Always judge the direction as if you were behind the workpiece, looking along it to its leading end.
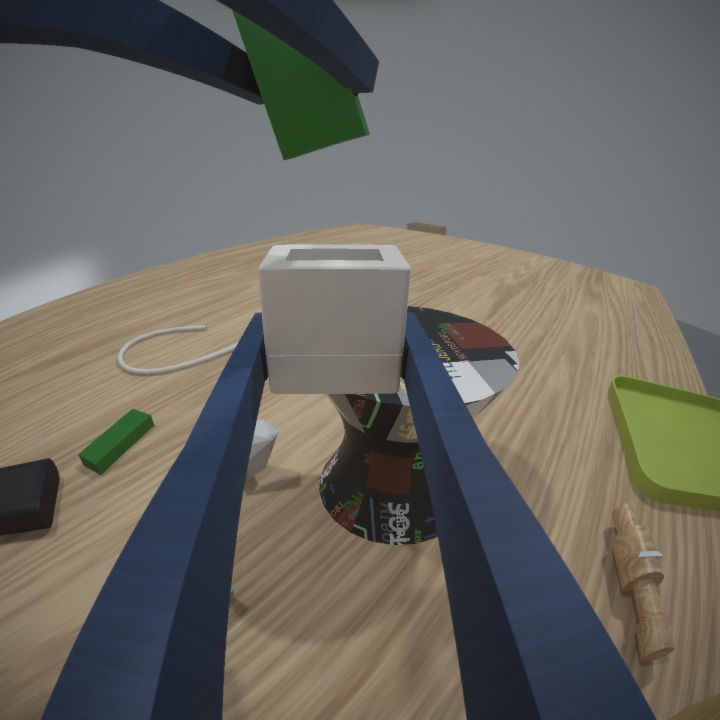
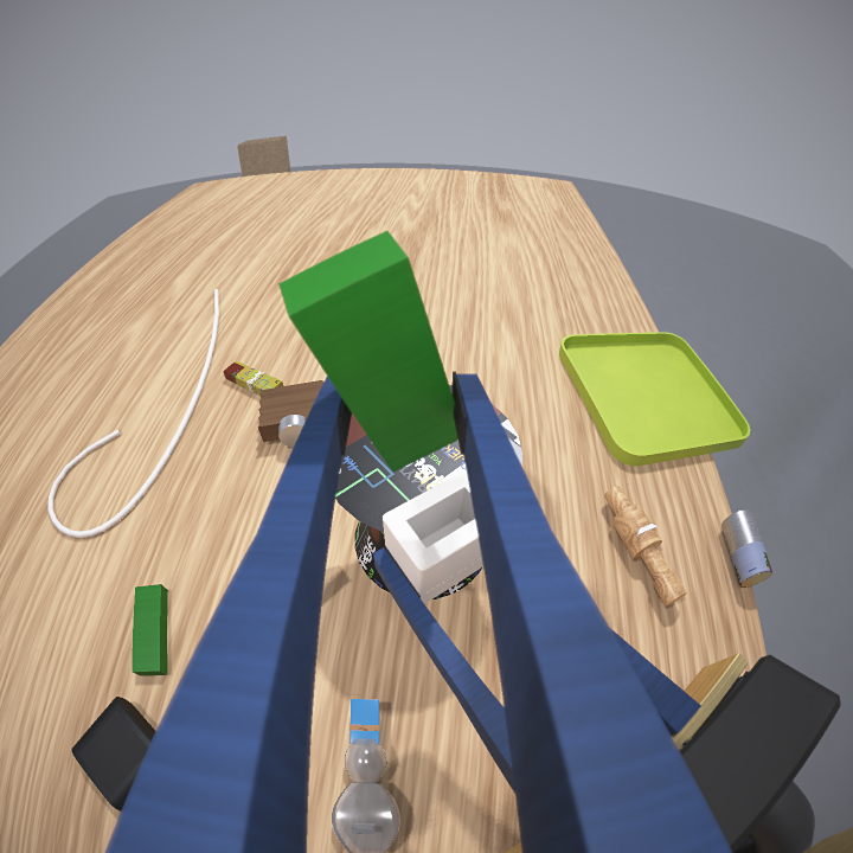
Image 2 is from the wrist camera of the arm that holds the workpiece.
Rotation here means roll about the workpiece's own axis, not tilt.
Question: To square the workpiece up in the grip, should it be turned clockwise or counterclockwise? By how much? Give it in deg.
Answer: 22° clockwise
